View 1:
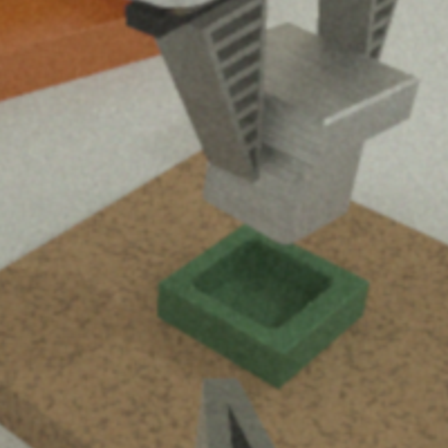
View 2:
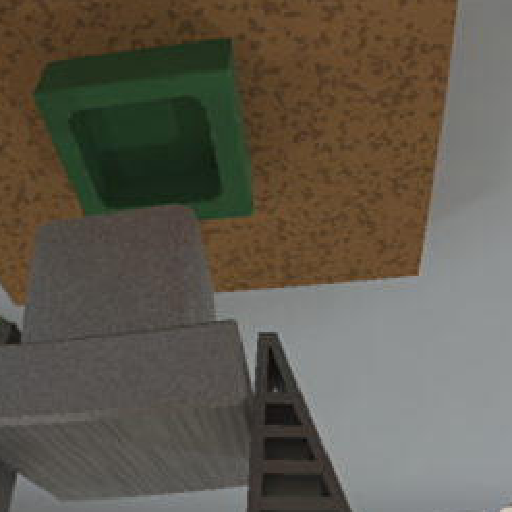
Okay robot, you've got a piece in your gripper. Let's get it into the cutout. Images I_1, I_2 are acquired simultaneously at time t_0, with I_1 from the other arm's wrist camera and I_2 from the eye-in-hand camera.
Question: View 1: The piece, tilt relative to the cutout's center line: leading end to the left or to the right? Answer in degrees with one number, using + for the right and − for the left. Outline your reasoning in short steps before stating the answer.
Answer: Leading end at [275, 202]
30 mm back along its center line: [294, 110]
If it were straight, that would be at [285, 112]
The difference has a component of 8.4 px to the right
At about 3.66 px/mm, that's 8.4 / 3.66 = 2.3 mm
Its rear end leans asin(2.3 / 30) = 4° that way, so its leading end points to the left
So: -4

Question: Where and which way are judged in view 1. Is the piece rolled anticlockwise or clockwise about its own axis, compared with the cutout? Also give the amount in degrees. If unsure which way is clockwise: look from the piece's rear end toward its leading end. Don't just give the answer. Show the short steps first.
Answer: Across its leading end, its midline runs from [232, 178] to [321, 227]
Matched to the cutout, that would run from [230, 179] to [322, 226]
So it's rolled about 2° clockwise
So: clockwise, 2°

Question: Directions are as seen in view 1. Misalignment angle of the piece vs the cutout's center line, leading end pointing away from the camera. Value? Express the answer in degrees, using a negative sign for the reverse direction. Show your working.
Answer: Leading end at [275, 202]
30 mm back along its center line: [294, 110]
If it were straight, that would be at [285, 112]
The difference has a component of 2.8 px further from the camera
At about 1.76 px/mm, that's 2.8 / 1.76 = 1.6 mm
Its rear end leans asin(1.6 / 30) = 3° that way, so its leading end points nearer to the camera
So: -3

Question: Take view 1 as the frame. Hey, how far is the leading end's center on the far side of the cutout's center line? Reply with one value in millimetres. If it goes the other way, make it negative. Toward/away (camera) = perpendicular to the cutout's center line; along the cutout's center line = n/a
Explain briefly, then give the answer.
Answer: View 1: leading end at [275, 202], cutout at [262, 280]
View 2: leading end at [128, 264], cutout at [147, 158]
Let g be the gap along the axis, d the offset away from view 1's camera, and s the offset to the right in view 1
s ≈ 1.2 mm
In view 1 it looks 23.1 mm out along the axis: 0.79 g + 0.61 d = 23.1
In view 2 it looks 22.4 mm out along the axis: 0.68 g - 0.59 d + 0.44 s = 22.4
Solving: g = 30.6 mm, d = -1.8 mm
So: -1.8
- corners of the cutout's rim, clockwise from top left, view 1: [186, 281], [251, 235], [337, 279], [274, 331]
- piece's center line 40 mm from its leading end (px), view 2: [129, 446]
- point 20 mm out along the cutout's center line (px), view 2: [136, 219]
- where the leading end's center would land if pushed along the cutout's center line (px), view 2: [145, 165]
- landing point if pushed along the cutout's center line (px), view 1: [265, 284]

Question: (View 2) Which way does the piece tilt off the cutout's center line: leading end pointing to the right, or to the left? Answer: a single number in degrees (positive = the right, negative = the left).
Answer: -5
